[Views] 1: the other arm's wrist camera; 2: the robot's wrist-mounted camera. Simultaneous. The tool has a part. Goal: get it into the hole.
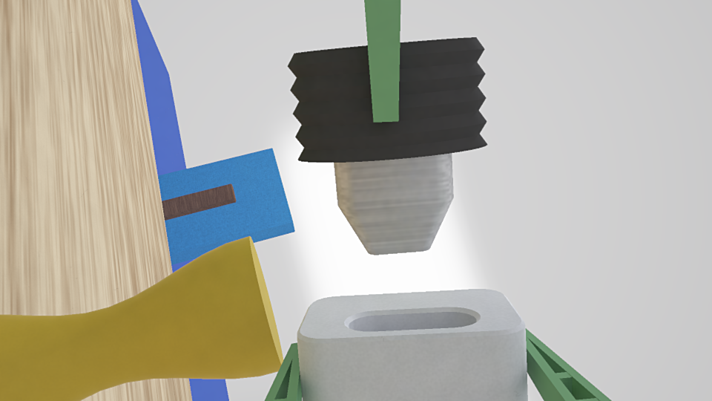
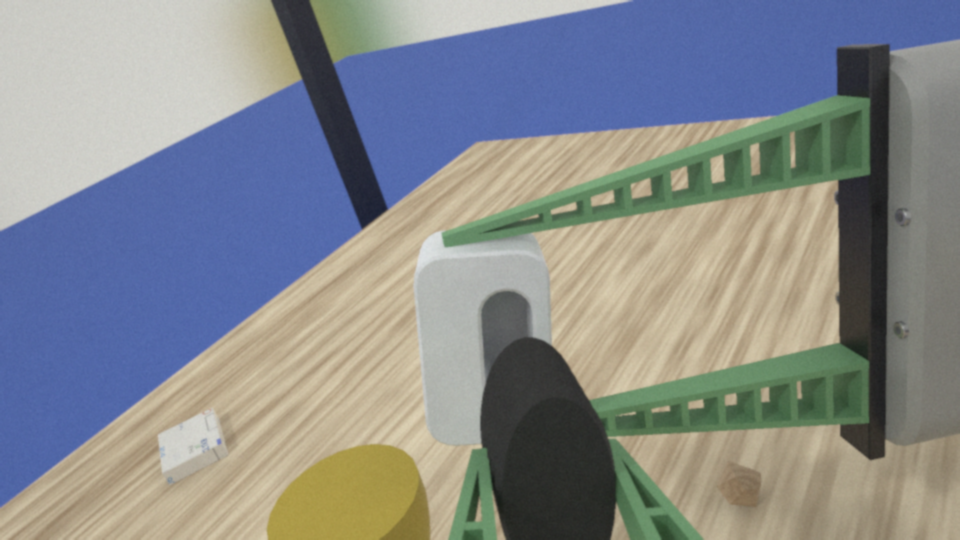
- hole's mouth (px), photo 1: x=411, y=318
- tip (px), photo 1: x=398, y=250
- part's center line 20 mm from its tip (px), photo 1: x=393, y=171
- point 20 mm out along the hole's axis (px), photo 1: x=407, y=241
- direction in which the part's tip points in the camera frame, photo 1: [0.08, 0.97, 0.23]
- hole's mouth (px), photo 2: x=508, y=348
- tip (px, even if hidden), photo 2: x=514, y=384
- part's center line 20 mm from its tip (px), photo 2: x=529, y=423
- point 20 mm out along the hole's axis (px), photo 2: x=512, y=380
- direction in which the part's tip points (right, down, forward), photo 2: [-0.13, -0.28, 0.95]
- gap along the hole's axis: 18.0 mm
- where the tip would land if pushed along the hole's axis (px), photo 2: x=510, y=356
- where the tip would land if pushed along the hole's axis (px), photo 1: x=403, y=319
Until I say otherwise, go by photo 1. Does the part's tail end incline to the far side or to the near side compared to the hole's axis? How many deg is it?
6° to the near side
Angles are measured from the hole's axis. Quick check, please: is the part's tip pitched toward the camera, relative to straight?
No
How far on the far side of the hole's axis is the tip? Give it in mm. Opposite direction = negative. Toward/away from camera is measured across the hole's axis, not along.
-0.4
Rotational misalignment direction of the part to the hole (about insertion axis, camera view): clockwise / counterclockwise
counterclockwise
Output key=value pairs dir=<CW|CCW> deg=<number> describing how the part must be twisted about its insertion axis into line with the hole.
dir=CW deg=3
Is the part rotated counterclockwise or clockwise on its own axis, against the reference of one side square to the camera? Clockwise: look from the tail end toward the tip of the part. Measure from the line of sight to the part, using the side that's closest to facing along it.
counterclockwise
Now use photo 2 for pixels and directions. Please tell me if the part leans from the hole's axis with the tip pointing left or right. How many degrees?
6° left
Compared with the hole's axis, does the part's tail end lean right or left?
right
